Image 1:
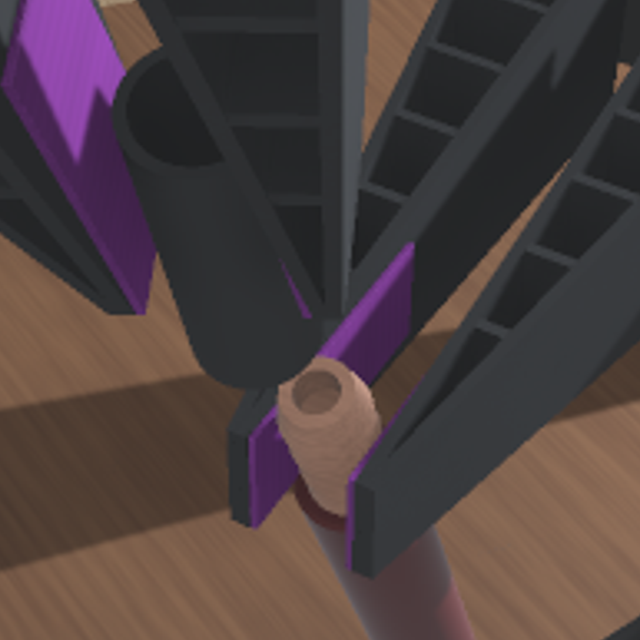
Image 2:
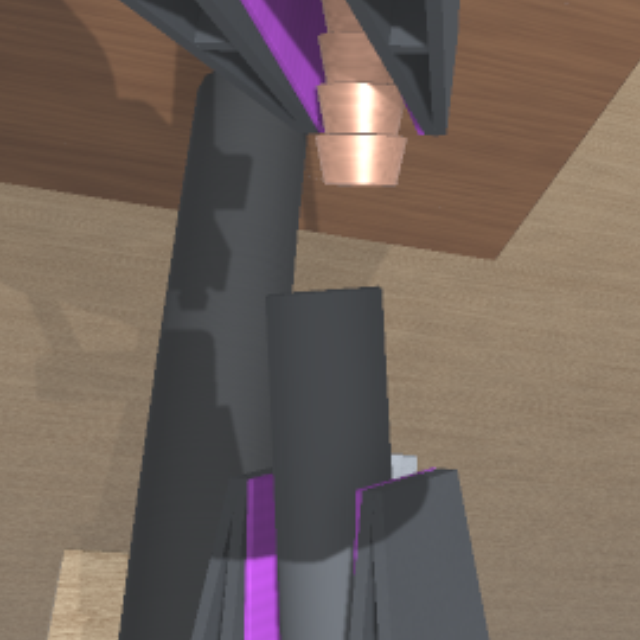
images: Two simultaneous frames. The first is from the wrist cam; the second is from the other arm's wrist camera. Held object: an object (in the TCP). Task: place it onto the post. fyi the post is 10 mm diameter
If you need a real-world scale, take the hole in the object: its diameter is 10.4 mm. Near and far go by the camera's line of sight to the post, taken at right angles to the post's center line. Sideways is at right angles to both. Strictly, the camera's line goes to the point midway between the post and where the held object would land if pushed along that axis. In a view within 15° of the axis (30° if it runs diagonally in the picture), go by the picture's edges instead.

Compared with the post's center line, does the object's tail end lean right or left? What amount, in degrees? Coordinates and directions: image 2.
4° right
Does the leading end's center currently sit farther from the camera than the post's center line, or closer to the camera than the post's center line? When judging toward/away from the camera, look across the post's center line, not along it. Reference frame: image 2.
Farther
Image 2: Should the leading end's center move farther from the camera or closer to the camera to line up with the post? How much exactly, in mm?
1 mm closer
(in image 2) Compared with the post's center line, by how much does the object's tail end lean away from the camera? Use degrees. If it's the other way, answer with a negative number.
-3
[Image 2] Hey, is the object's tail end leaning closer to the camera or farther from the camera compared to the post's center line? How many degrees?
3° closer
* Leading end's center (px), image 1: (257, 330)
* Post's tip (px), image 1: (316, 392)
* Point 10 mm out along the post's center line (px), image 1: (298, 349)
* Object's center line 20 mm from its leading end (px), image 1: (229, 231)
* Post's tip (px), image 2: (360, 185)
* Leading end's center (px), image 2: (324, 290)
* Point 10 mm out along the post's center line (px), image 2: (358, 274)
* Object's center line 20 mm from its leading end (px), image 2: (333, 472)
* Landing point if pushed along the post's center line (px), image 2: (326, 184)
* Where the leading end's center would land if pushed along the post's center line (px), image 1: (280, 380)
